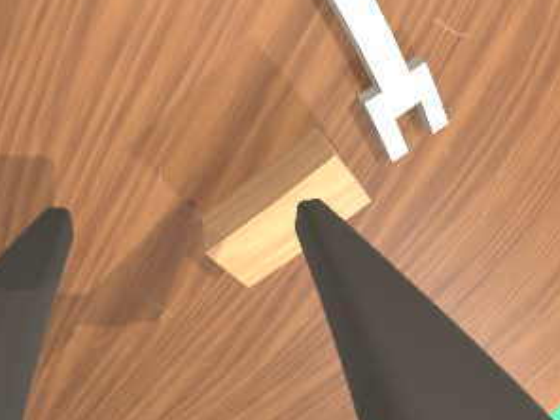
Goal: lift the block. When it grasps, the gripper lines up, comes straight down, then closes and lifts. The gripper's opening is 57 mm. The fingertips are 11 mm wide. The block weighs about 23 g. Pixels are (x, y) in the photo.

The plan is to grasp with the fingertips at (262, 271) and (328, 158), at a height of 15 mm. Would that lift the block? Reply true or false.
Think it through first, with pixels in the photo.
Way in: a finger hits the block at (333, 157).
Answer: false
